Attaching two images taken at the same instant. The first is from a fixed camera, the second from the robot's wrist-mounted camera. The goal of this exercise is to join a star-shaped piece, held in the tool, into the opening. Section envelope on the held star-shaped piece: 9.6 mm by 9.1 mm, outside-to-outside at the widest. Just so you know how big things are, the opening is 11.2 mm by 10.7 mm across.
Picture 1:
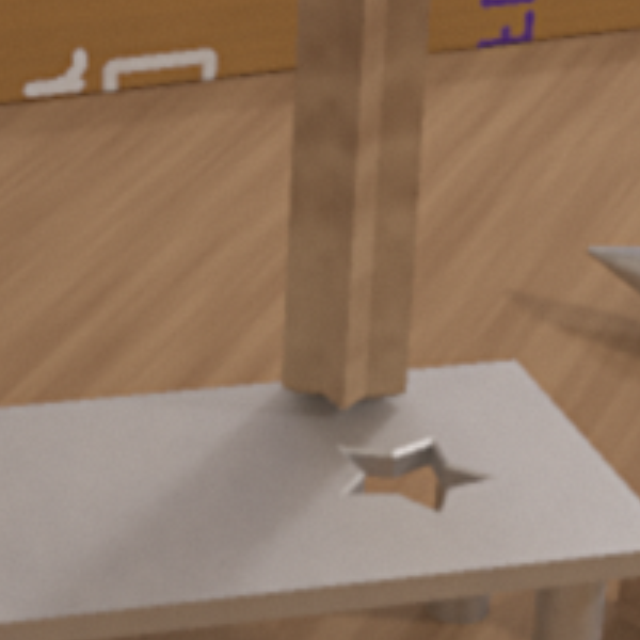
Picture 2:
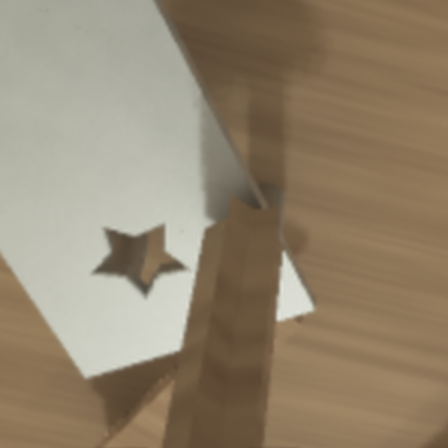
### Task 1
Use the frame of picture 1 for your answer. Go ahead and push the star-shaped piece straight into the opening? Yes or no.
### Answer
No. Roll the star-shaped piece 19 deg counterclockwise, as seen from its back end. Shift the star-shaped piece 5.4 mm right and 13.2 mm toward the camera. Then slide it straight in.
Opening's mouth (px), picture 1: (409, 473)
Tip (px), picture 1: (343, 388)
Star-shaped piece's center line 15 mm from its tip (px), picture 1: (353, 207)
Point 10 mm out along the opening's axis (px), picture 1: (419, 349)
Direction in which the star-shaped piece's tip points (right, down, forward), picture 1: [-0.04, 0.92, 0.38]
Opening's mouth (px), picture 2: (138, 259)
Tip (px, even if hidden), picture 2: (247, 224)
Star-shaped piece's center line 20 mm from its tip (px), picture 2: (230, 344)
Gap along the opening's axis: 0.2 mm
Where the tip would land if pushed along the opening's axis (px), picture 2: (248, 223)
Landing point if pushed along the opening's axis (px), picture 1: (343, 390)
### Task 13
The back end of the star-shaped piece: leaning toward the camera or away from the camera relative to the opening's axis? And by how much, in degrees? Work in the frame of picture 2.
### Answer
1 deg toward
